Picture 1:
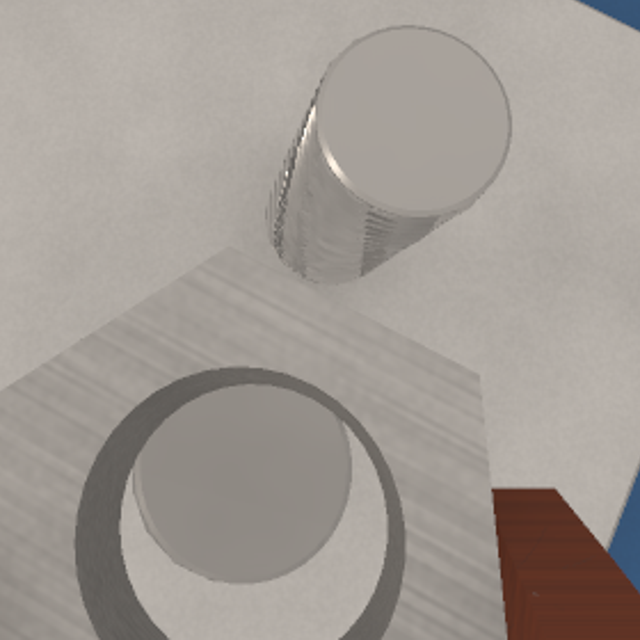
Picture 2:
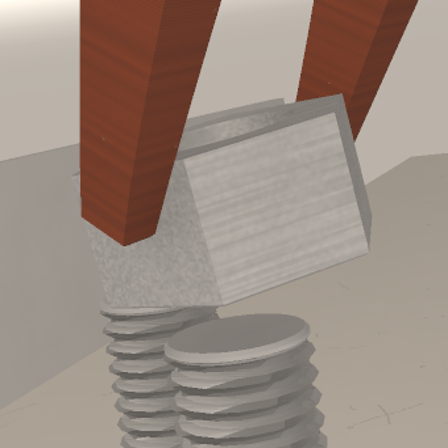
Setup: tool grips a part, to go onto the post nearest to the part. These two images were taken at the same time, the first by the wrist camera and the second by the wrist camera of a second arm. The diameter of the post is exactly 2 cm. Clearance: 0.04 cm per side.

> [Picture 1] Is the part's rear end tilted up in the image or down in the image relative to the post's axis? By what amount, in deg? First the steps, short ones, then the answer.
Leading end at (252, 522)
10 mm back along its center line: (245, 530)
If it were straight, that would be at (262, 538)
The difference has a component of 8.0 px up in the image
At about 15.53 px/mm, that's 8.0 / 15.53 = 0.5 mm
Its rear end leans asin(0.5 / 10) = 3° that way, so its leading end points down in the image
Answer: Up, 3°
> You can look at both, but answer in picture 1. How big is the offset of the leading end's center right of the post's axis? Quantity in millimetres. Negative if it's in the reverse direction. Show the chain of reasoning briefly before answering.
Leading end at (252, 522), post at (244, 466)
Gap along the axis ≈ 9.6 mm
Pushed straight on, it lands at (245, 510)
Its miss has a component of 1.3 px right
Scale that way ≈ 11.48 px/mm
Offset = 1.3 / 11.48 = 0.1 mm
Answer: 0.1
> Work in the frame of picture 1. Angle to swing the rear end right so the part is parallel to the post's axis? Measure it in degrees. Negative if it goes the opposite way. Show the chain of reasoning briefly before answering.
Leading end at (252, 522)
10 mm back along its center line: (245, 530)
If it were straight, that would be at (262, 538)
The difference has a component of 17.1 px left
At about 14.46 px/mm, that's 17.1 / 14.46 = 1.2 mm
Its rear end leans asin(1.2 / 10) = 7° that way, so its leading end points right
Answer: 7
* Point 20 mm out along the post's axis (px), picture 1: (261, 483)
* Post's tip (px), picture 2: (236, 332)
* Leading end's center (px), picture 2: (247, 261)
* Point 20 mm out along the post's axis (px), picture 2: (214, 181)
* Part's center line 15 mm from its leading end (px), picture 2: (216, 148)
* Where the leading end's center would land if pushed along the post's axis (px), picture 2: (257, 333)
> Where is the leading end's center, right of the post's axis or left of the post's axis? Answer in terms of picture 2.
Right
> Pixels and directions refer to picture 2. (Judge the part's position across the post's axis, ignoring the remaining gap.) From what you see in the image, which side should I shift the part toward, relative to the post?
The left
